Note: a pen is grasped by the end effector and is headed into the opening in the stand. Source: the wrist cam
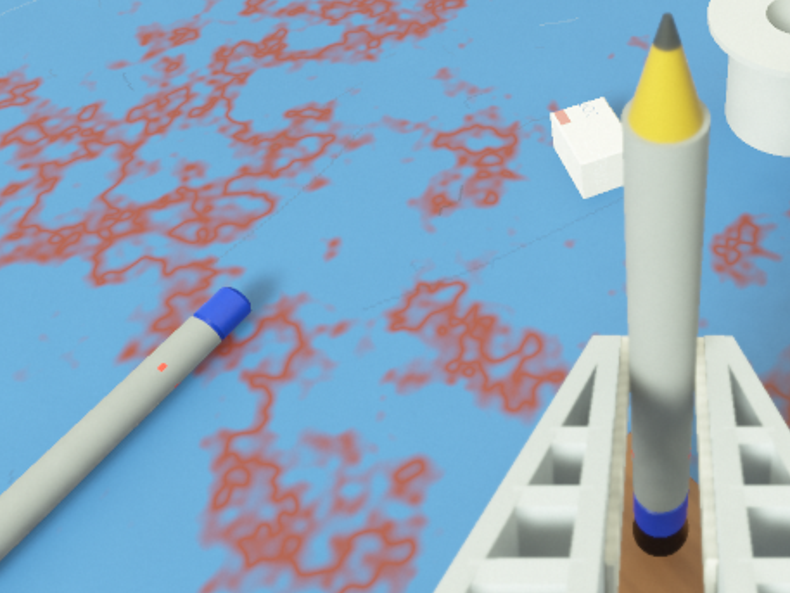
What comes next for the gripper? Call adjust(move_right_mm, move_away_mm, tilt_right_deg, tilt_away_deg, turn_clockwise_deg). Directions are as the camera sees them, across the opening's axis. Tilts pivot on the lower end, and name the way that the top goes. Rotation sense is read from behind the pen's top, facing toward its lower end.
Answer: adjust(0.0, -0.3, 0, 0, 0)

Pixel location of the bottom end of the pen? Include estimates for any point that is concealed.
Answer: (660, 512)

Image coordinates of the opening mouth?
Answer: (660, 527)

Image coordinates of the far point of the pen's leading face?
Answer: (660, 492)

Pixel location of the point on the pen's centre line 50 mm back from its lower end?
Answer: (663, 325)

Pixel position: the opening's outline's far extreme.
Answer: (660, 499)

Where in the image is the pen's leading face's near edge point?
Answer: (660, 533)

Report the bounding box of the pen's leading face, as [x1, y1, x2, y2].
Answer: [640, 492, 680, 533]

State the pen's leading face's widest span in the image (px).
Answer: 41 px

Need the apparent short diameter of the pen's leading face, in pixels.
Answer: 40 px

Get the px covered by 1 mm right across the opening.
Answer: 6.3

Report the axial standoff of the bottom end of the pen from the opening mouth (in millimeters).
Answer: 4.8 mm

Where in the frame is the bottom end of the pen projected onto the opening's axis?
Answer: (660, 514)

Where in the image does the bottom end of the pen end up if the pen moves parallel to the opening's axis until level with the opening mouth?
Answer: (660, 526)

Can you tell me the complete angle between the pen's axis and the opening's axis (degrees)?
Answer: 0 deg
